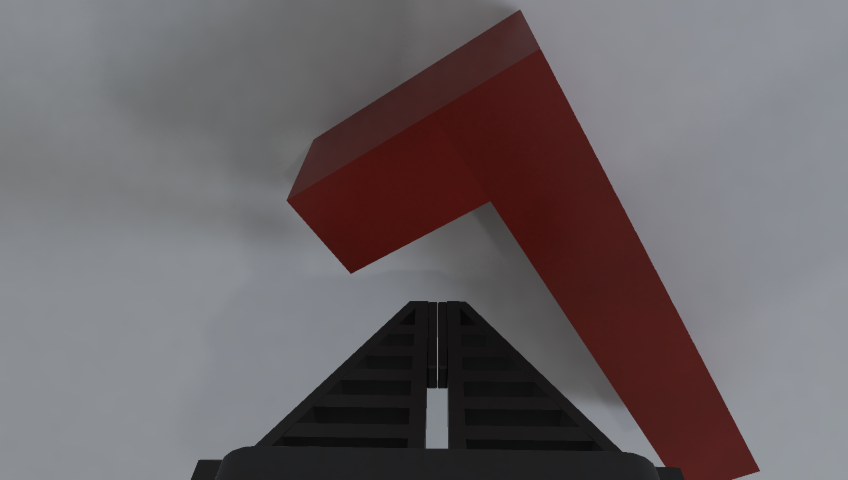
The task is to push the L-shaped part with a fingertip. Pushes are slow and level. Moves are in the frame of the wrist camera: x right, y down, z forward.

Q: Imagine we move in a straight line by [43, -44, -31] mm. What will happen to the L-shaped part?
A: It slides, and turns clockwise by about 25° (seen from above).
